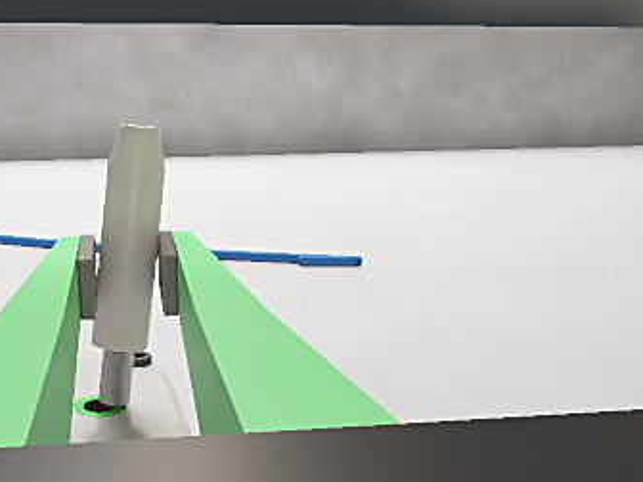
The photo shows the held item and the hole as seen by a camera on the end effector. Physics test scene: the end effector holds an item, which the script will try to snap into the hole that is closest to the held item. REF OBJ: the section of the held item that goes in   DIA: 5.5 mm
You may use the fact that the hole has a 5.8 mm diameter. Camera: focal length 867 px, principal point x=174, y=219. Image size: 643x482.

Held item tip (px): x=113, y=404
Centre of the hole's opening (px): x=99, y=405
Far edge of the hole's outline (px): x=99, y=399
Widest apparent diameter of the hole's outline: 33 px
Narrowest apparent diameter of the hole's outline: 14 px
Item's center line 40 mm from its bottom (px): x=135, y=179
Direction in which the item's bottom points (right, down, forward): [-0.10, 0.99, 0.13]
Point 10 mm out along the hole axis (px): x=99, y=352
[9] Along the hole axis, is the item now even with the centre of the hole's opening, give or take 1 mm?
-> Yes
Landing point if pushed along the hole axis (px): x=113, y=406
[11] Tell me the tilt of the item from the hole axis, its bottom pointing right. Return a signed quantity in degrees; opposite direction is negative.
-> -5.9
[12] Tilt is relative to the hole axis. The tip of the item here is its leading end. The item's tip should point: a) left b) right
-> b
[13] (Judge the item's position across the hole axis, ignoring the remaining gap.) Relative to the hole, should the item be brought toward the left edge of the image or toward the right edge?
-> It should be brought toward the left edge.
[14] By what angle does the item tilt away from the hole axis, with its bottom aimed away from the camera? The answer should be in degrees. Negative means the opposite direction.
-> -4.4
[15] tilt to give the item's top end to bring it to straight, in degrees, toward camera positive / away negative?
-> +4.4°
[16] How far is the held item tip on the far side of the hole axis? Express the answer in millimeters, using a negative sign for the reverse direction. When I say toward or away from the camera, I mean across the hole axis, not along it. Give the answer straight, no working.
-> -0.6
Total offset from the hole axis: 2.5 mm
